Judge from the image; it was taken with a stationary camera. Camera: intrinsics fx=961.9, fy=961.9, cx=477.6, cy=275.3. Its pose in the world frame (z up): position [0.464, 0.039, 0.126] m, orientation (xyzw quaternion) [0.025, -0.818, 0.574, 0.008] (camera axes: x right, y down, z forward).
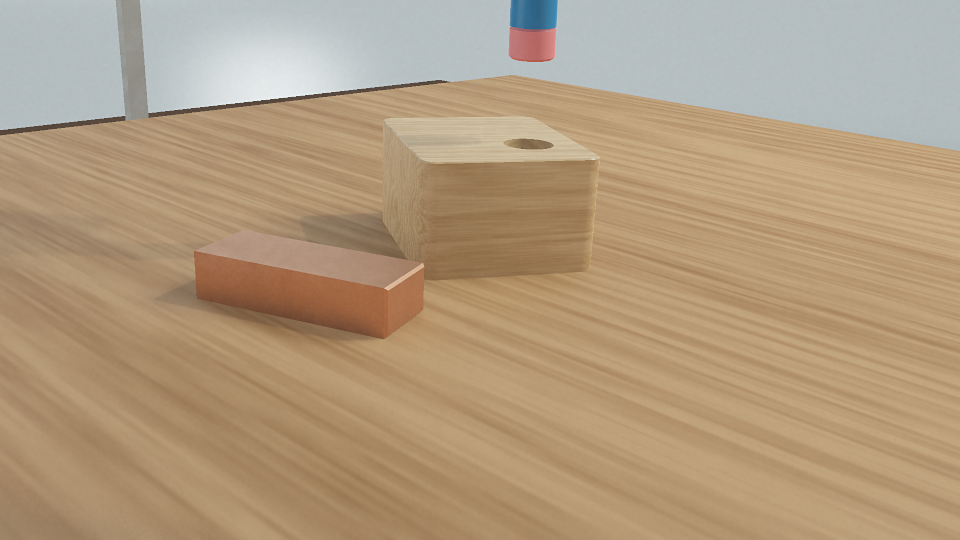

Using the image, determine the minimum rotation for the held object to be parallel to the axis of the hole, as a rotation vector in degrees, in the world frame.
[3, -1, 0]
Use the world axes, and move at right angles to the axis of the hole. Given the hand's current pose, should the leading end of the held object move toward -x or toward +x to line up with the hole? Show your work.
Move to the right ≈ 0.9 mm, along [-1.00, 0.03, 0.00]
Move further from the camera ≈ -4.7 mm, along [-0.03, -1.00, 0.00]
x: 0.9 × -1.0 + -4.7 × -0.03 = -0.8 mm
Answer: -x
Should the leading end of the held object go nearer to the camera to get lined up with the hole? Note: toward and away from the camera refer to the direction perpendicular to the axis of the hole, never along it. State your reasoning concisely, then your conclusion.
Bottom at (531, 58), hole at (528, 144)
Gap along the axis ≈ 33.2 mm
Pushed straight in, it lands at (526, 141)
Its miss has a component of 2.4 px further from the camera
Scale that way ≈ 0.52 px/mm
Offset = 2.4 / 0.52 = 4.6 mm
Answer: Yes
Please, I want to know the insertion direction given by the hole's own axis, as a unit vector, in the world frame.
[0.00, 0.00, -1.00]
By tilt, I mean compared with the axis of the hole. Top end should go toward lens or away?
away
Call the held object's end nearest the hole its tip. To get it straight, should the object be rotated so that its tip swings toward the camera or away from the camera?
Toward the camera
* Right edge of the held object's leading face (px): (552, 59)
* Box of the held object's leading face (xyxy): [511, 54, 552, 62]
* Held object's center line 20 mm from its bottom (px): (533, 5)
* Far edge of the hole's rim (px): (528, 138)
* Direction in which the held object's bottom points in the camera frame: [-0.03, 0.92, 0.39]
